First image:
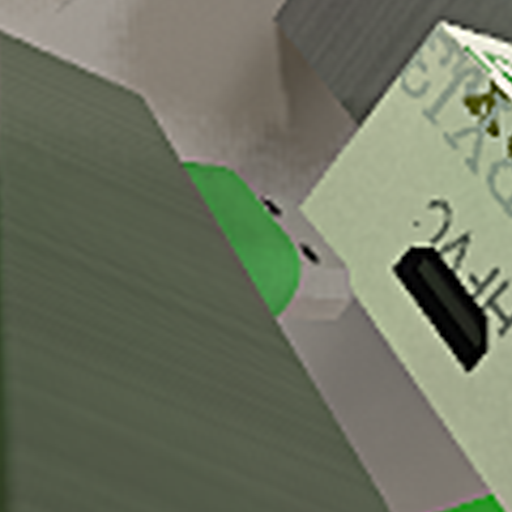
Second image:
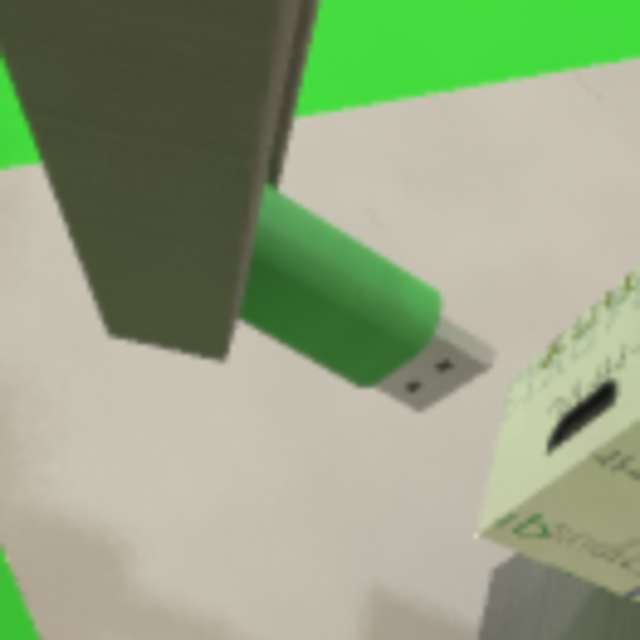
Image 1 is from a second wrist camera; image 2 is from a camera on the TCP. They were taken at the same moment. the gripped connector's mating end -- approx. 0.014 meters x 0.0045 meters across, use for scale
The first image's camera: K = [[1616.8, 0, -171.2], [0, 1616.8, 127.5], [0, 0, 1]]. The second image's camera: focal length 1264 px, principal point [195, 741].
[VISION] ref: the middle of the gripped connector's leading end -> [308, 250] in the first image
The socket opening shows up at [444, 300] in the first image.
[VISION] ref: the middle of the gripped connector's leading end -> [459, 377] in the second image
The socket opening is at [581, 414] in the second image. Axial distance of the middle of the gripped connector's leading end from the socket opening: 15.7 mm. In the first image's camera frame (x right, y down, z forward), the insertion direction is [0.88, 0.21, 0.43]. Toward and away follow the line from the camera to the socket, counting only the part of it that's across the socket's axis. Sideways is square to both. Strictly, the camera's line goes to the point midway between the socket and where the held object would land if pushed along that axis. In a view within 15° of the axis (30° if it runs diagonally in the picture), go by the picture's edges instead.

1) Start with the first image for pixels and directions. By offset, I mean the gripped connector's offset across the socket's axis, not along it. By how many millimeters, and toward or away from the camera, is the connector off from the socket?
3 mm away from the camera.
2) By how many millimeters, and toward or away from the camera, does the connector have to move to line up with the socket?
3 mm toward the camera.
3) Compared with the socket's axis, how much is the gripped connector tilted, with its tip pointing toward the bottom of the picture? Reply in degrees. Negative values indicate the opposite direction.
-5.5
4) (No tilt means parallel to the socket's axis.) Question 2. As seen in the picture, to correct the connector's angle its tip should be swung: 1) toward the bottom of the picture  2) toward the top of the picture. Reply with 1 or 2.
1
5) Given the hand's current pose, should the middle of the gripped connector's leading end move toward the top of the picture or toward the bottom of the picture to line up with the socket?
Down
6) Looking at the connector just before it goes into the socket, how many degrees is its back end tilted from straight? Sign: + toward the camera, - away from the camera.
+7.4°
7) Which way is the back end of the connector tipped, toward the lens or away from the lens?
Toward the lens
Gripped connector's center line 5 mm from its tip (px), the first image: [271, 247]
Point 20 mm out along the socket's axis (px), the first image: [288, 265]
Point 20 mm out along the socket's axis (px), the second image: [441, 350]
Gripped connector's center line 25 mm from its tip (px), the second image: [292, 278]
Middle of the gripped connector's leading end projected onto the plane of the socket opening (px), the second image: [566, 426]
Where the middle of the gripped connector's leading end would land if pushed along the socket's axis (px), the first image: [427, 278]
